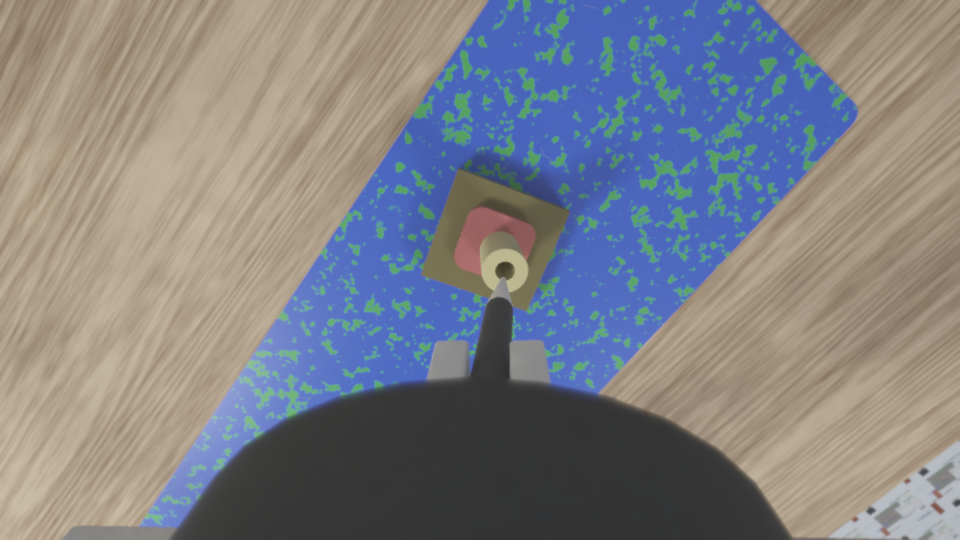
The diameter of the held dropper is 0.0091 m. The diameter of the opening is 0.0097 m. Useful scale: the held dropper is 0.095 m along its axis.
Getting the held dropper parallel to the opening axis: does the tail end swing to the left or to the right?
Right
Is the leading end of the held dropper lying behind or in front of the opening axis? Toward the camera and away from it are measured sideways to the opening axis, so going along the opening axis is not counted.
In front
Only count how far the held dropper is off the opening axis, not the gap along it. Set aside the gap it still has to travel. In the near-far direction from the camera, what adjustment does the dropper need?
Move it farther from the camera.
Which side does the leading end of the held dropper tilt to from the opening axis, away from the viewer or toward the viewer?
Away
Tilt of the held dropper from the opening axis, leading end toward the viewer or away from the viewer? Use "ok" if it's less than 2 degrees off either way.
Away
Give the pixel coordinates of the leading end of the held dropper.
(503, 279)
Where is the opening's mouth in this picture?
(505, 271)
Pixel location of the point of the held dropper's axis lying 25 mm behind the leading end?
(500, 299)
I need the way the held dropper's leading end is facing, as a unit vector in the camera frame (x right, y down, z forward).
[0.09, -0.27, 0.96]
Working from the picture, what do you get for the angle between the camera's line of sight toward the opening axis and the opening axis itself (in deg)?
18.2
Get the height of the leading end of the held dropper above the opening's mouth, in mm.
32.2
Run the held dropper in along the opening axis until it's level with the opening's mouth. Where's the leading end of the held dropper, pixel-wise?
(498, 257)
